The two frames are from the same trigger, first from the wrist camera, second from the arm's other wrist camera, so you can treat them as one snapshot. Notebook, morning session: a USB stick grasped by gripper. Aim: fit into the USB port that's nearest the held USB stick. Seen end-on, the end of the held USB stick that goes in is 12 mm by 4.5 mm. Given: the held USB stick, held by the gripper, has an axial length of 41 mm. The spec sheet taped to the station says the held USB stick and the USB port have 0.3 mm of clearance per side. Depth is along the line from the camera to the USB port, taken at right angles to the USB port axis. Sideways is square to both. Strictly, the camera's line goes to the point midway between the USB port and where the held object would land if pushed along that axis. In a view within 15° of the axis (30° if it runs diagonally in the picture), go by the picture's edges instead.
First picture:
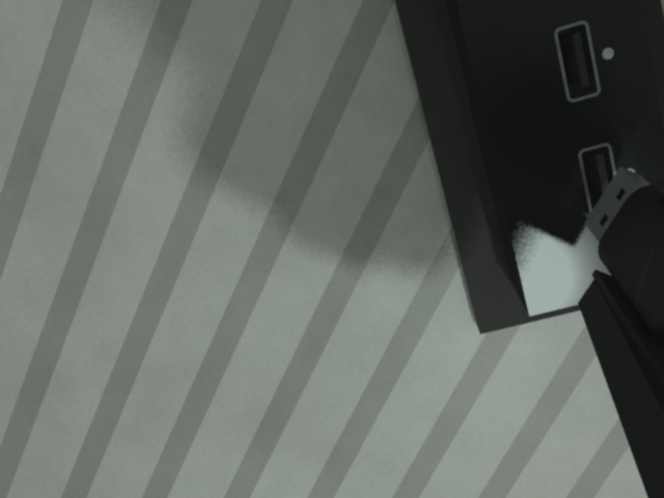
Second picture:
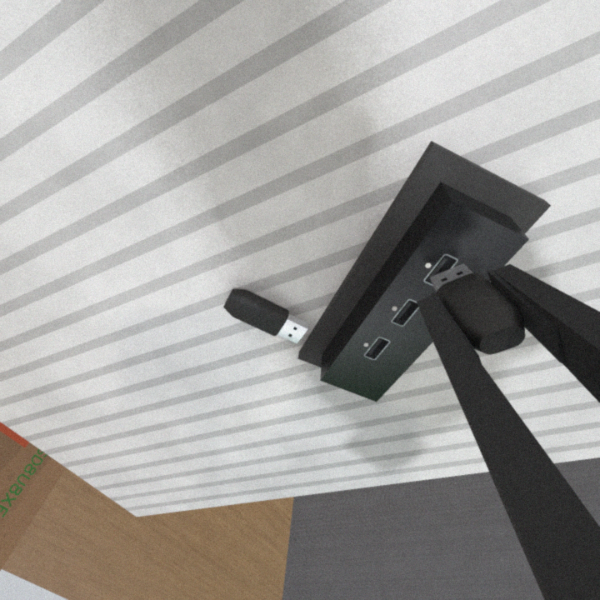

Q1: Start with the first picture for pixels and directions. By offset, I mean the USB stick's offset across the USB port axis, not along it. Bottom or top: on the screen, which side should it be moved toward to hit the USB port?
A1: top
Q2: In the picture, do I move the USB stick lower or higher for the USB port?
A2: Move it higher in the picture.
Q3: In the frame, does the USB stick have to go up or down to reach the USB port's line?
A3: It has to go up in the frame.
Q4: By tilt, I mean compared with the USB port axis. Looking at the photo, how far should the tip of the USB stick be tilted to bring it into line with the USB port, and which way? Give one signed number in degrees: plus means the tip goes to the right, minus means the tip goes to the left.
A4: 3°
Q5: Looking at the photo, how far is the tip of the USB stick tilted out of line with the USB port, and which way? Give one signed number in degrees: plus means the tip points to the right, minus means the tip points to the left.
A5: -3°
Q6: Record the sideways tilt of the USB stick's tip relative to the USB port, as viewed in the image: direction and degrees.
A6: Left, 3°
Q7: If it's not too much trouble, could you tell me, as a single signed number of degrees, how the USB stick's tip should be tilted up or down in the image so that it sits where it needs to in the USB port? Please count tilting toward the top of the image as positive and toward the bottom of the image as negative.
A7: -10°
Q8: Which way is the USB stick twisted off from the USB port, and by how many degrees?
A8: Clockwise, 39°
